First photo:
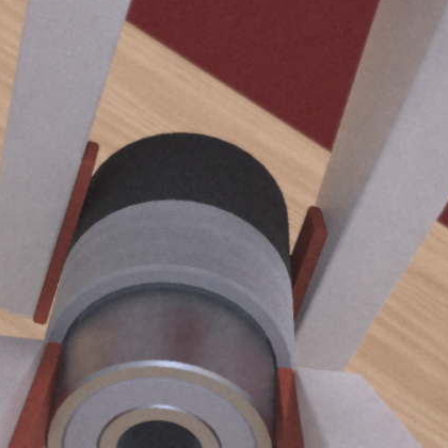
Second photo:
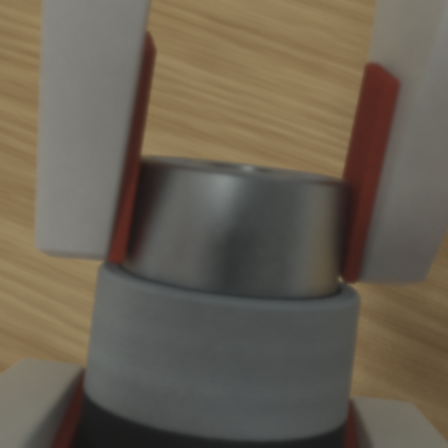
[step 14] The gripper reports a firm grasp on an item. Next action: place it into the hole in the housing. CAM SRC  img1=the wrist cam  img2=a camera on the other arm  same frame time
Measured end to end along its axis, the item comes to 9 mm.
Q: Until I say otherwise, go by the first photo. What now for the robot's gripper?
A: It's lined up and straight, so guide it straight in.
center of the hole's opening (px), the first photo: [167, 371]
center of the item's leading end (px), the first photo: [168, 373]
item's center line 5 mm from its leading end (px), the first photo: [163, 413]
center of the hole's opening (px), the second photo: [230, 276]
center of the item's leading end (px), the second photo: [229, 274]
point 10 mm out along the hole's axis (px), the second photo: [243, 164]
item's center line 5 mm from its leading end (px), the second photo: [236, 218]
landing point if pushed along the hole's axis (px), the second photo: [229, 275]
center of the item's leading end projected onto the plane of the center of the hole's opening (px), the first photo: [168, 372]
